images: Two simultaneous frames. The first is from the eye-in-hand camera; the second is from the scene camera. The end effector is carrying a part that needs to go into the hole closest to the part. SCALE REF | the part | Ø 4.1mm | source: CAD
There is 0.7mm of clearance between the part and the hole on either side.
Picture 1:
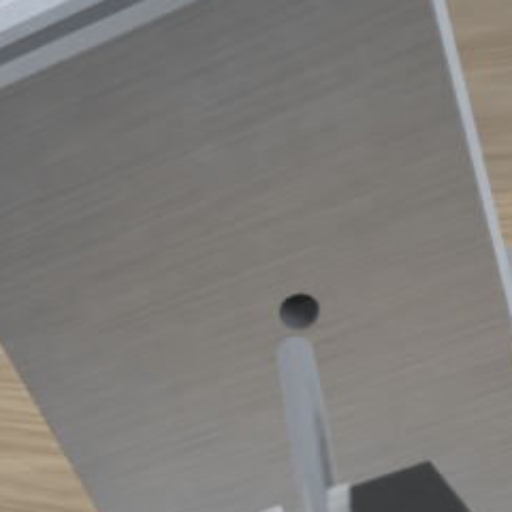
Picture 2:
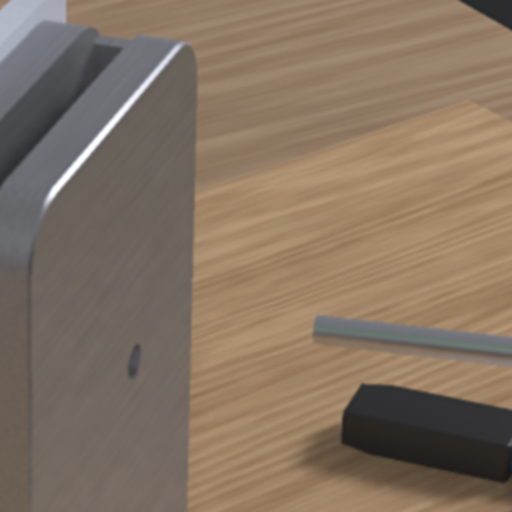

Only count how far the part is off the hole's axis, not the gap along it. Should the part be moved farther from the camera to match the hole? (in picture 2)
Yes
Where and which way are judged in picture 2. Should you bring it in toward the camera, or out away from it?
Out away from it
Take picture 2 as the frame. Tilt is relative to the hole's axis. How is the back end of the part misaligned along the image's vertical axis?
Tilted up
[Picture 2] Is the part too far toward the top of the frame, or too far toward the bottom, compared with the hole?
Too far toward the top
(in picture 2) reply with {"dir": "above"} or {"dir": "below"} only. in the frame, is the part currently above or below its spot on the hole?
{"dir": "above"}
